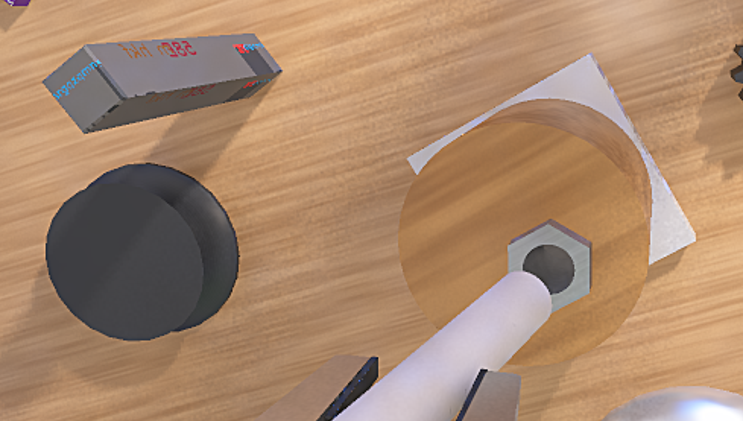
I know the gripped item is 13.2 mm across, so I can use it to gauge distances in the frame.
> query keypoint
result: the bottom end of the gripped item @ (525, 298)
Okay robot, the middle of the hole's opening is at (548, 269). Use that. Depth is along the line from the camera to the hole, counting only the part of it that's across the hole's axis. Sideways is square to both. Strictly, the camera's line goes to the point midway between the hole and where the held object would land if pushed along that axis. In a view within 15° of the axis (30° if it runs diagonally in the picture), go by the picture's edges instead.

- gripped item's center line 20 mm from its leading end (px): (474, 346)
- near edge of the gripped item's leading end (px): (533, 275)
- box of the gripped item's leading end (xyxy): [498, 270, 551, 326]
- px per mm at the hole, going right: 3.9
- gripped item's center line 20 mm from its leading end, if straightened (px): (505, 340)
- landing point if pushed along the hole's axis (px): (545, 254)
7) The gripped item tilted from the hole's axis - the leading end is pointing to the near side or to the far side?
near side
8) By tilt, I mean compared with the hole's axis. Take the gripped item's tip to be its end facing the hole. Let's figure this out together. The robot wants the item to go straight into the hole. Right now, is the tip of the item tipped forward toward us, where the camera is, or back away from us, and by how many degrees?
Forward toward us, 12.9 degrees.
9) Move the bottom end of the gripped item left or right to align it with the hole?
right
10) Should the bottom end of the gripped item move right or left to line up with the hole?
right
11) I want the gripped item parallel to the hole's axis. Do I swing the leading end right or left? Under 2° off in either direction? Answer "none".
left
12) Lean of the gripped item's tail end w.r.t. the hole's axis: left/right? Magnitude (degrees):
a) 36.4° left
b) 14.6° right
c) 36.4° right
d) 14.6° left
d
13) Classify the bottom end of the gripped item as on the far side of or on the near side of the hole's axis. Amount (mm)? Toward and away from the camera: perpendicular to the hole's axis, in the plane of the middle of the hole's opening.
near side, 3.3 mm
